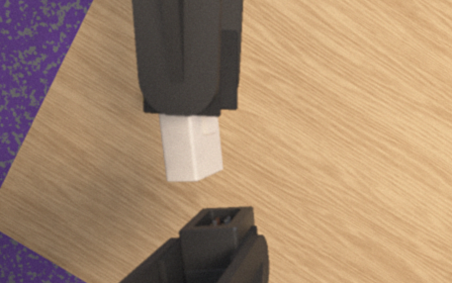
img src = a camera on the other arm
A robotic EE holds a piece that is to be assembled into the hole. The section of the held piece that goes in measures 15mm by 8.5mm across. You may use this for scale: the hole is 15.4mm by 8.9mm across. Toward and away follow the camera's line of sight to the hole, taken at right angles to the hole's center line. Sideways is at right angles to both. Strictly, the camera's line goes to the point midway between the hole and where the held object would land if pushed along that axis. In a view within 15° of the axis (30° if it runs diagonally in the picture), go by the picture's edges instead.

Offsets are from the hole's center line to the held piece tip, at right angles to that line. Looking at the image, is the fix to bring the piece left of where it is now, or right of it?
The fix is to bring it right.
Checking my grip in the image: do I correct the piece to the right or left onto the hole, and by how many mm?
Right, 4 mm
